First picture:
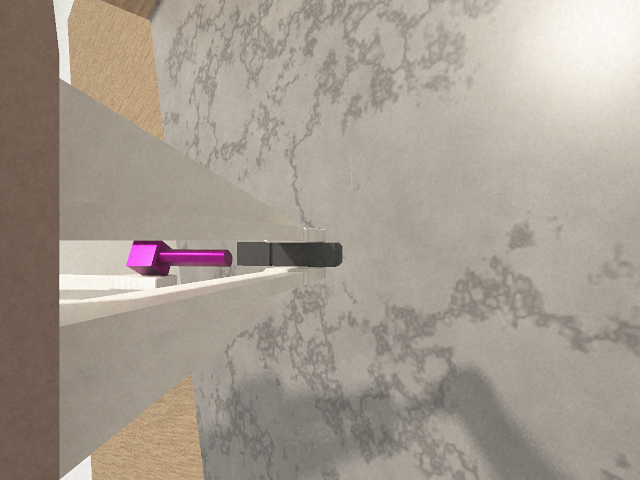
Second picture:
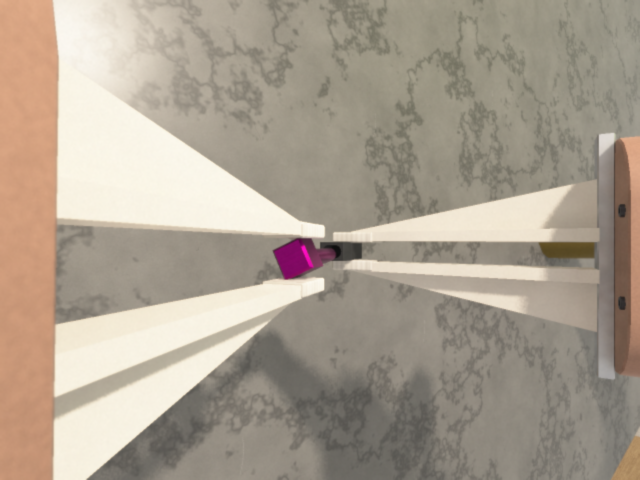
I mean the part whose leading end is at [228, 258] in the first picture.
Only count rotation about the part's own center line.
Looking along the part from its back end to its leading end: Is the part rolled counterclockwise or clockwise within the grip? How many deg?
Counterclockwise, 25.2 degrees
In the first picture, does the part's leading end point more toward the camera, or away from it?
Toward
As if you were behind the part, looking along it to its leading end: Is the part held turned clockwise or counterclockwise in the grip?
Counterclockwise
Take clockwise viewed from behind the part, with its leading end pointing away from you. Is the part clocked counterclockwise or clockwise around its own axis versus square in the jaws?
Counterclockwise
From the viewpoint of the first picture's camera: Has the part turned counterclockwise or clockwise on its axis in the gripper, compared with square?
Clockwise
